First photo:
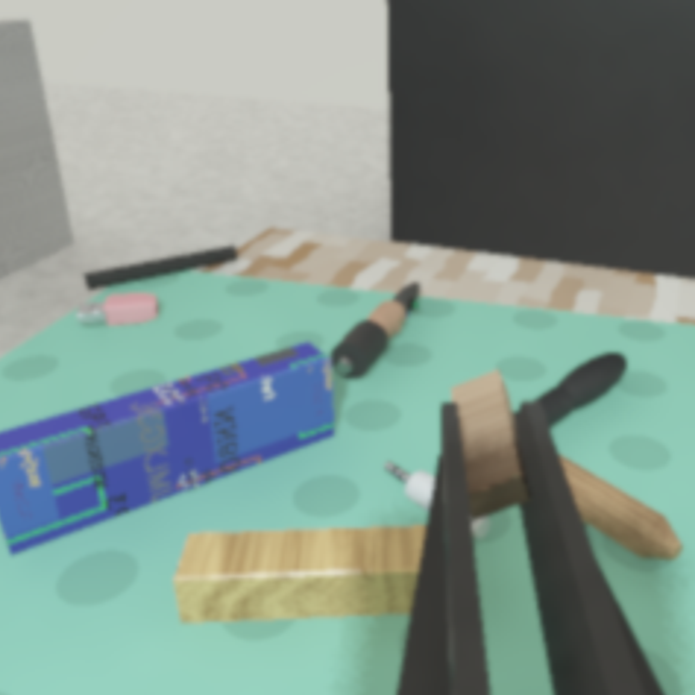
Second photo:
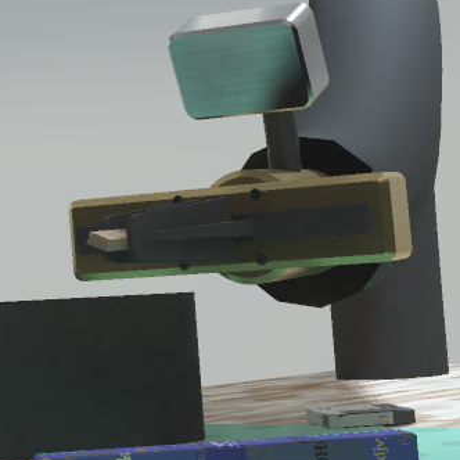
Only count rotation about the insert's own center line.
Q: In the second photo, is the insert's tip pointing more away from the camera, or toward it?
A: toward
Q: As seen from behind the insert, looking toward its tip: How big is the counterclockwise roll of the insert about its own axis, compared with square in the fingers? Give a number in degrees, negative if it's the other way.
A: 24
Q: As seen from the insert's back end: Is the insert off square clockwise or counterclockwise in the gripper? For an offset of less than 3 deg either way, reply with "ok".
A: counterclockwise
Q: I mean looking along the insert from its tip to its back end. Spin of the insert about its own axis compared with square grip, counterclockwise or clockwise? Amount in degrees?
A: 24 deg clockwise
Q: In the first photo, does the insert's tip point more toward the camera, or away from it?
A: away
